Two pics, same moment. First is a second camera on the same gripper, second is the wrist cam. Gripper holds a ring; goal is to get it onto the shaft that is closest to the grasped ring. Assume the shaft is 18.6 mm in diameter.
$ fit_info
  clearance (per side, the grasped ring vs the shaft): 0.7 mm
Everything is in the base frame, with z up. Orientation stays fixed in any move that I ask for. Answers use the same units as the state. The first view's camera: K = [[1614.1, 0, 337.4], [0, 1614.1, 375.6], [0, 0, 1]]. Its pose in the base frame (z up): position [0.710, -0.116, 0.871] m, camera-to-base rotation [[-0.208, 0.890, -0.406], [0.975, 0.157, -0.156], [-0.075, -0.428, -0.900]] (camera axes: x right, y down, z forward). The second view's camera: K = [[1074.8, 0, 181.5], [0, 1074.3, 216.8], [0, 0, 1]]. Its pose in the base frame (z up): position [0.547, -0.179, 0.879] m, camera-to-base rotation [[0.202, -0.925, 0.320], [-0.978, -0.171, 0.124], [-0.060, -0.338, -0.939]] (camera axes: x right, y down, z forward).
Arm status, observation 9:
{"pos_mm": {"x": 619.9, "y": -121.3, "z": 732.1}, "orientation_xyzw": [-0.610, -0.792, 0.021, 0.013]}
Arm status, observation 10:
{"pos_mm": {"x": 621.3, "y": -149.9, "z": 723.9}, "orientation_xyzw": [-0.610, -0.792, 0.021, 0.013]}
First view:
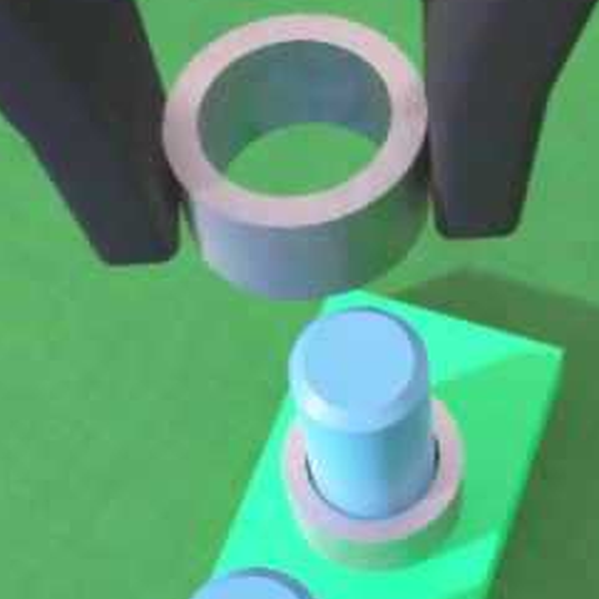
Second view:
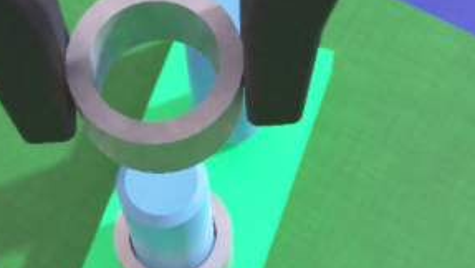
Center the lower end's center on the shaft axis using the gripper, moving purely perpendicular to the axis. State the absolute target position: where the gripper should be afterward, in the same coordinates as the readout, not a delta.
{"x": 621.5, "y": -146.8, "z": 723.9}

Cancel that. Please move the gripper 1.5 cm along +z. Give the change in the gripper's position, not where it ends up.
{"x": 0.0, "y": 0.0, "z": 15.0}

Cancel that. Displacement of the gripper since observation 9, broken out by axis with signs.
{"x": 1.4, "y": -28.6, "z": -8.2}
